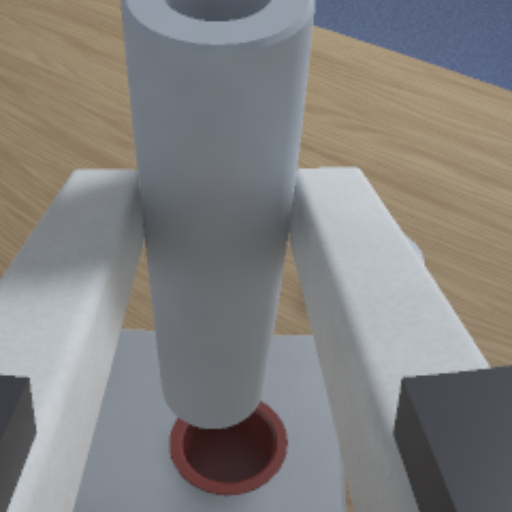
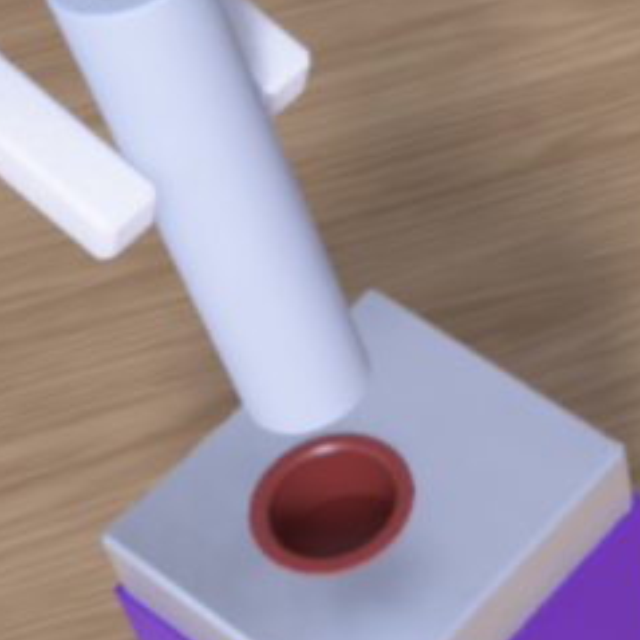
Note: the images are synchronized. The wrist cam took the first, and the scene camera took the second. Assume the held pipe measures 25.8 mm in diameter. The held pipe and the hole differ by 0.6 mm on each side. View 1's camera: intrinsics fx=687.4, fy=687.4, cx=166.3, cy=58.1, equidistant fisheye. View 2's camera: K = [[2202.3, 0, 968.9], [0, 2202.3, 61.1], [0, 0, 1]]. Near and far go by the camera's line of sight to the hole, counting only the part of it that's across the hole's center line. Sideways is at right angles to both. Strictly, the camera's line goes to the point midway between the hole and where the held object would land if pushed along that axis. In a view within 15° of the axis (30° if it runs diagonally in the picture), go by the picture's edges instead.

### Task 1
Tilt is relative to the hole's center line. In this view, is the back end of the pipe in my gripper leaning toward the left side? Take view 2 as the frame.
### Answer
Yes

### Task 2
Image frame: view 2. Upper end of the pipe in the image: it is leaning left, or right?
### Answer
left

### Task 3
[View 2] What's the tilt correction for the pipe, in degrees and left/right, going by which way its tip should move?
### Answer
3° left

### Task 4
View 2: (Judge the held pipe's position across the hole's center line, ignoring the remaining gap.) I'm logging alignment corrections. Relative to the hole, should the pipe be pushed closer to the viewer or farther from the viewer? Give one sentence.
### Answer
It should be pushed closer to the viewer.

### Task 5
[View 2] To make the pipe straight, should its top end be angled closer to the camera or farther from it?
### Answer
It should be angled closer to the camera.

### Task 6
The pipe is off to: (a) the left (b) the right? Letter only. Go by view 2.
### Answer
b
